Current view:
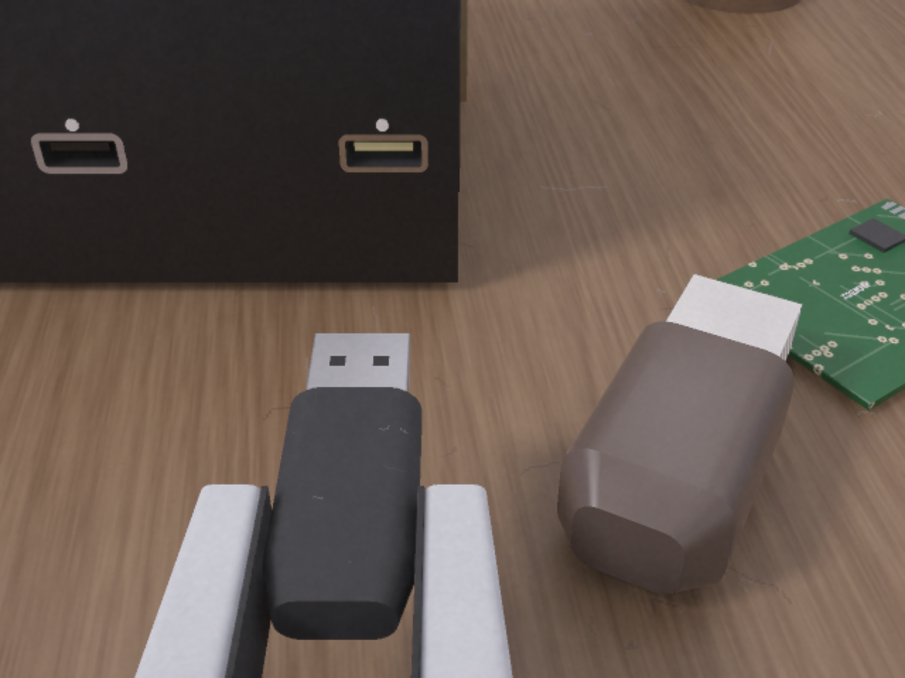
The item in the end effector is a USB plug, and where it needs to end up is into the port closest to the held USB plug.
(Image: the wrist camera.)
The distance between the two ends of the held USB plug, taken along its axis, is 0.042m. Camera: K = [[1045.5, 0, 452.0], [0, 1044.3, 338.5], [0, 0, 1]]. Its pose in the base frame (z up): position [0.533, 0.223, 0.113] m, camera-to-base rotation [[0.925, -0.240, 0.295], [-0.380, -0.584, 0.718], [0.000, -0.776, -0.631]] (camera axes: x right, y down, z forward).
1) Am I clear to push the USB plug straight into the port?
Yes. It's lined up and straight, so slide it straight in.
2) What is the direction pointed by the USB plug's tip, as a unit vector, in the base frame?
[0.38, 0.93, 0.00]
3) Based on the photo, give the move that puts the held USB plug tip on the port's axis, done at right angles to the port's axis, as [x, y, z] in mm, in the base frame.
[0.0, 0.0, -0.2]
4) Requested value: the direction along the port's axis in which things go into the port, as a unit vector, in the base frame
[0.38, 0.93, 0.00]
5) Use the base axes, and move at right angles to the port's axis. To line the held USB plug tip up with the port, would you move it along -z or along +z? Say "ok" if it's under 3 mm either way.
ok
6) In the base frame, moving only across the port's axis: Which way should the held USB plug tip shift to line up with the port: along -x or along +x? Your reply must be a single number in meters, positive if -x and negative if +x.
0.000
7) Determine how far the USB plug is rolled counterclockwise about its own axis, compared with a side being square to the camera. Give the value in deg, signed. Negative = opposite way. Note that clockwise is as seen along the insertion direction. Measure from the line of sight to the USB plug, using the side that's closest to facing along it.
+8
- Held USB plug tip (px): [363, 345]
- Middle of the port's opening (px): [383, 153]
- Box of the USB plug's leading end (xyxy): [314, 331, 411, 359]
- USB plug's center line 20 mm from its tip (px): [351, 458]
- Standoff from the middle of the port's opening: 0.050 m
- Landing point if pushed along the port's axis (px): [383, 152]
